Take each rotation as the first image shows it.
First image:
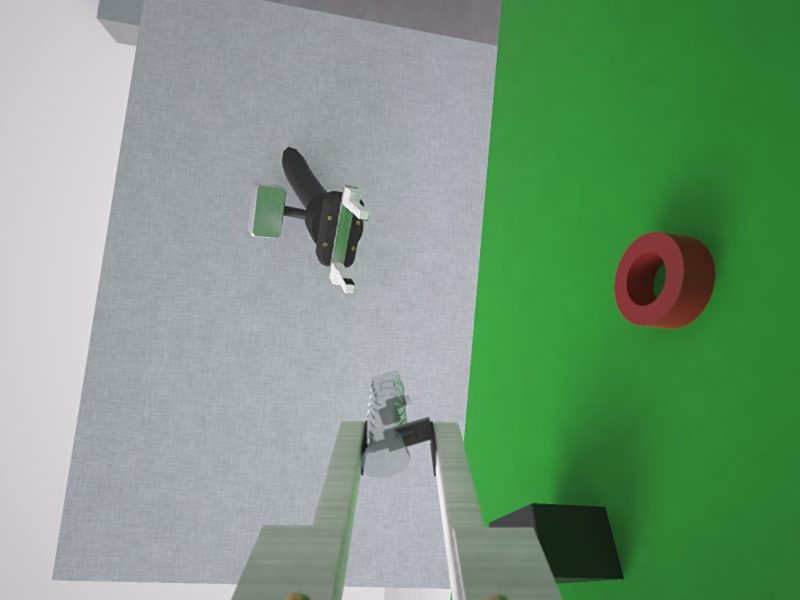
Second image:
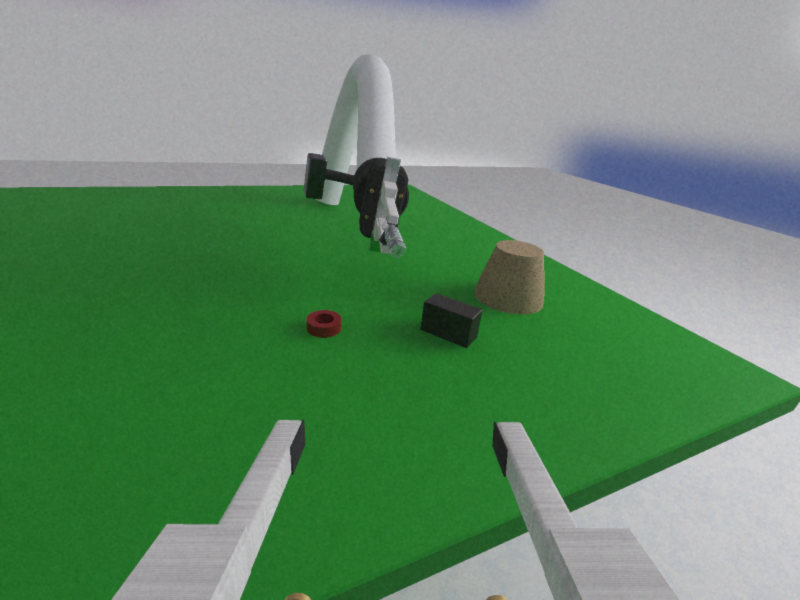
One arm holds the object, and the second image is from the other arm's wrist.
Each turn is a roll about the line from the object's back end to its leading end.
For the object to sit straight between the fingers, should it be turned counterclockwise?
no
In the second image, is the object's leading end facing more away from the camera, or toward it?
toward
